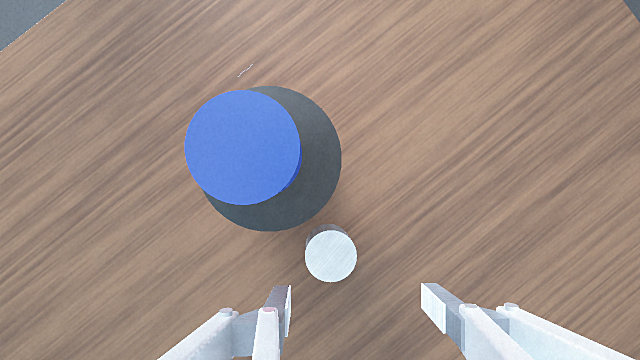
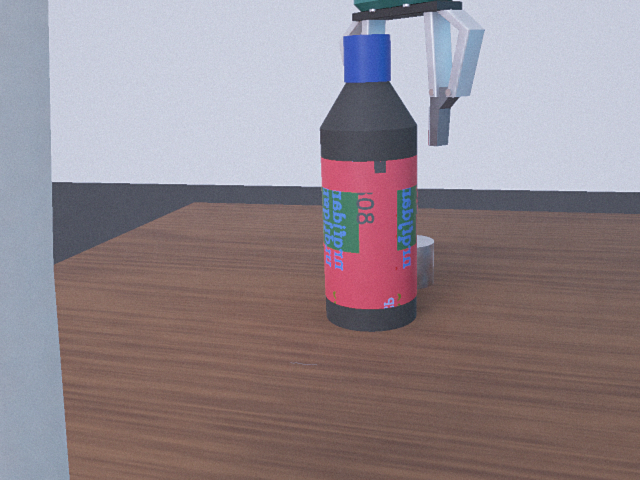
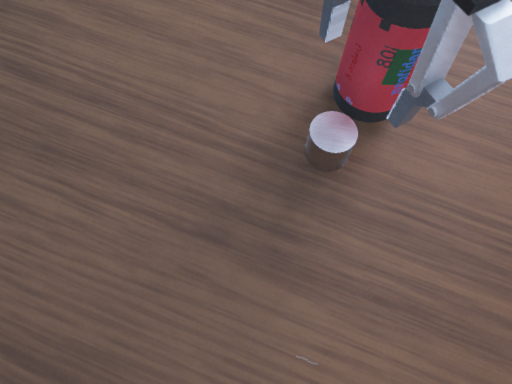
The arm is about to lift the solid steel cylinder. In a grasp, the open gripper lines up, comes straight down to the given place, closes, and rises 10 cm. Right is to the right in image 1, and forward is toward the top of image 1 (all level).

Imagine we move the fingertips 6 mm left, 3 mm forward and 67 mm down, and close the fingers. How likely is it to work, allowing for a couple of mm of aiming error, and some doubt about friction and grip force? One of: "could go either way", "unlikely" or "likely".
unlikely
